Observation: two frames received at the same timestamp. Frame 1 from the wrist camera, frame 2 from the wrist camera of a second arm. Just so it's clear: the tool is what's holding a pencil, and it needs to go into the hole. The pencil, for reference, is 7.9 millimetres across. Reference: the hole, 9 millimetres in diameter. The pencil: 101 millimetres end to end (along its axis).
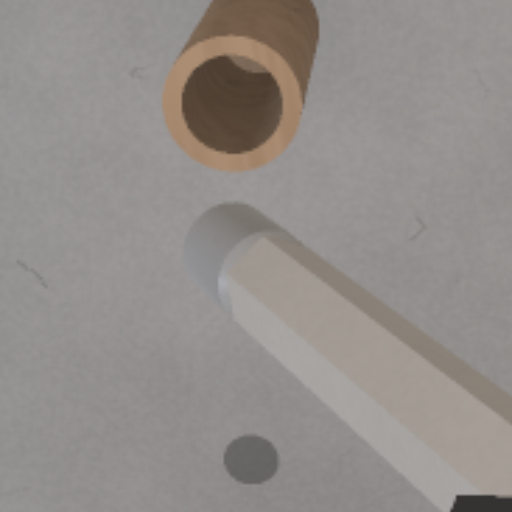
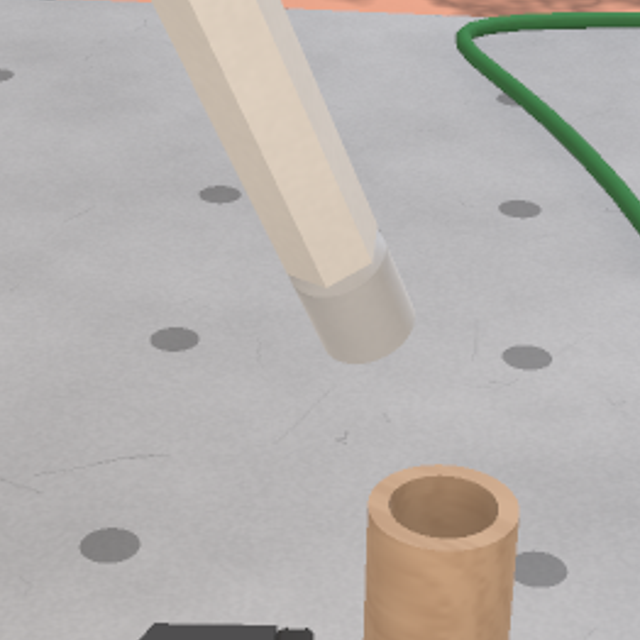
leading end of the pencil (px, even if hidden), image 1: (224, 245)
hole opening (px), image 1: (231, 104)
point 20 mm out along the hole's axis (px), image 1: (205, 169)
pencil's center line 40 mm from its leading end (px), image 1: (461, 439)
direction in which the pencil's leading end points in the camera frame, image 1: [-0.41, -0.29, 0.87]
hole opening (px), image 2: (443, 506)
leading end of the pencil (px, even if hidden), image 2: (371, 333)
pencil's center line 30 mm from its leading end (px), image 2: (241, 53)
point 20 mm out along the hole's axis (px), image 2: (456, 286)
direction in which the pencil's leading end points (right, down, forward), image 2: [0.30, 0.64, 0.71]
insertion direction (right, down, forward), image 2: [-0.03, 0.87, 0.49]
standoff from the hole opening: 12 mm
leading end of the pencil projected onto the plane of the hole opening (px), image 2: (367, 463)
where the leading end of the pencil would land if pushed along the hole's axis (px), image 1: (238, 199)

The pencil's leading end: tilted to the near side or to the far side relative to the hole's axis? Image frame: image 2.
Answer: far side

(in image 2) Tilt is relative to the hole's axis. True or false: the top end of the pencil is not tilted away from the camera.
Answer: True

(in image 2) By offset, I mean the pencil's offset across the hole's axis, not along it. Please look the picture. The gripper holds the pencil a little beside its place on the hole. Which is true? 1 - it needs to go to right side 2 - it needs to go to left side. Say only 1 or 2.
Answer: 1

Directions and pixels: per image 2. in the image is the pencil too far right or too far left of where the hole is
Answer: too far left

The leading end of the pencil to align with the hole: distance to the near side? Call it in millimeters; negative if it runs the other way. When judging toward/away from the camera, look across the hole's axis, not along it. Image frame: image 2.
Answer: +6

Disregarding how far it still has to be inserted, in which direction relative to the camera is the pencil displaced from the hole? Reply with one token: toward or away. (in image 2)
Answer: away

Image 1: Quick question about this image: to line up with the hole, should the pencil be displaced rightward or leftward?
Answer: It should be displaced leftward.
